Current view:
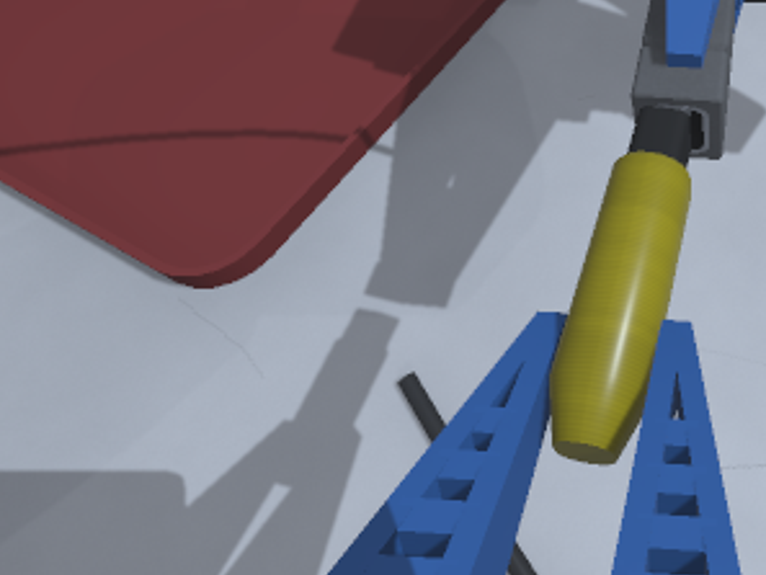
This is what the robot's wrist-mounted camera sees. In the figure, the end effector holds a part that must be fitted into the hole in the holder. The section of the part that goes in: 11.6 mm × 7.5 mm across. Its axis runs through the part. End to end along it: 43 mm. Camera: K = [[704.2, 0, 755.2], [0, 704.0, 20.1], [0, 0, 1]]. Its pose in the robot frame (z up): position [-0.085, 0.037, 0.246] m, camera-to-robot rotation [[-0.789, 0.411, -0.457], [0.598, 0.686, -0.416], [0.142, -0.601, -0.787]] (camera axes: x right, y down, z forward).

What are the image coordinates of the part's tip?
(666, 129)
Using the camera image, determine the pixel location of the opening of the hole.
(678, 129)
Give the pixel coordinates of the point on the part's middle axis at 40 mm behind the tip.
(591, 425)
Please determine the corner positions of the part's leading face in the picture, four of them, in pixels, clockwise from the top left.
(638, 103), (690, 109), (691, 154), (643, 148)
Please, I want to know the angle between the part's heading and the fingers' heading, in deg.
20°
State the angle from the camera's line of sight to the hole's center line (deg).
58°
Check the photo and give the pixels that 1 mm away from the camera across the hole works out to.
3.3
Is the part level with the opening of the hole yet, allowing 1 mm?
no
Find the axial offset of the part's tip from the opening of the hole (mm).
4.7 mm
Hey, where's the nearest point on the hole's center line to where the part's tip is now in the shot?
(675, 155)
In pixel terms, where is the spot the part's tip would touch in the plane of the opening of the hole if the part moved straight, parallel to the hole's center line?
(670, 103)
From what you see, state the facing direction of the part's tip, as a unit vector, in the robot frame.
[-0.70, -0.70, -0.10]
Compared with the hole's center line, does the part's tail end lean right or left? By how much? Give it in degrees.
left, 4°
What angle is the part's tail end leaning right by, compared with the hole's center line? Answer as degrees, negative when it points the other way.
-4
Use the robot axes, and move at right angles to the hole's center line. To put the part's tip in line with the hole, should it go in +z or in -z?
-z
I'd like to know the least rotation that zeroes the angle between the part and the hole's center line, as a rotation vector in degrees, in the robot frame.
[-2, 1, 4]
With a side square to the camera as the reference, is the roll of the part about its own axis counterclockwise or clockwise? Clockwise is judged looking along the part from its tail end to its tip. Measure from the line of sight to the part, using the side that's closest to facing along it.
counterclockwise
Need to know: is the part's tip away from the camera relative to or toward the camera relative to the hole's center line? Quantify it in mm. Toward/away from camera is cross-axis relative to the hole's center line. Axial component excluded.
toward, 7.2 mm
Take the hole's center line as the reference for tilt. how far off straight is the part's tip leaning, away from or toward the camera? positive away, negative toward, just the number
+2°
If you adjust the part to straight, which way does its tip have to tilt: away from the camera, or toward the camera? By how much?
Toward the camera, 2 degrees
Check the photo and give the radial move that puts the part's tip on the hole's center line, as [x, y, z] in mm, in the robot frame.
[-1.1, 1.5, -7.2]
